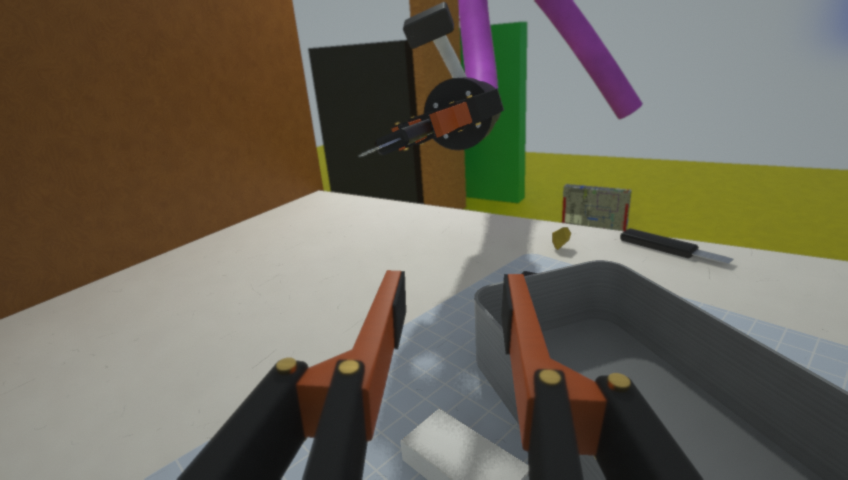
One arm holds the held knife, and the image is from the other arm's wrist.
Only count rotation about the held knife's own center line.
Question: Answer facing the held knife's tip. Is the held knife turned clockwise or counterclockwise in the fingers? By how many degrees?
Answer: counterclockwise, 3°
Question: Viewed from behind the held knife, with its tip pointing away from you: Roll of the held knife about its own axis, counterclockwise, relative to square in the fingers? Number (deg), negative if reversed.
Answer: -3
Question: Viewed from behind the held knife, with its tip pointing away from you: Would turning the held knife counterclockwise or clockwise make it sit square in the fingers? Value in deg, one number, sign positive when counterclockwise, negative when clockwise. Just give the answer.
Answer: +3
